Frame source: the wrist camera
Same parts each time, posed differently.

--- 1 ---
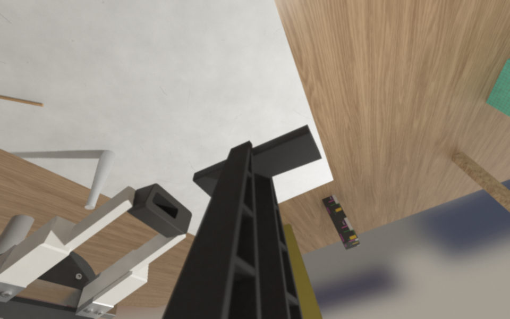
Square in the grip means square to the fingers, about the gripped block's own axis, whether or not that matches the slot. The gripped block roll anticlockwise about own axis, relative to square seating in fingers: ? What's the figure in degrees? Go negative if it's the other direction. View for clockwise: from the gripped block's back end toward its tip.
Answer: 0
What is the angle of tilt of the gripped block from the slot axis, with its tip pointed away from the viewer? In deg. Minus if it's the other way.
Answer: 0
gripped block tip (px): (204, 186)
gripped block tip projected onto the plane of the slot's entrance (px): (170, 195)

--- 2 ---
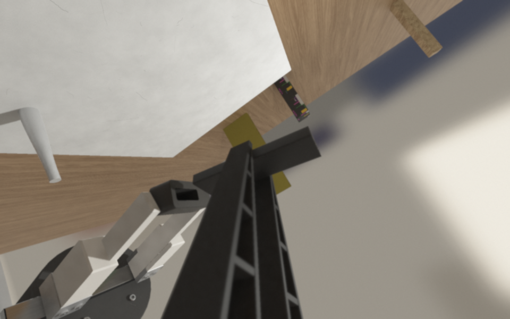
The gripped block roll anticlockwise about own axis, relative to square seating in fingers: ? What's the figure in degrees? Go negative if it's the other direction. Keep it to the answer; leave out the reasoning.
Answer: 12
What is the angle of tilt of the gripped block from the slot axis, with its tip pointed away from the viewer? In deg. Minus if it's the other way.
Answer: 2
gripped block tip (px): (204, 186)
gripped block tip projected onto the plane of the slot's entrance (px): (188, 192)
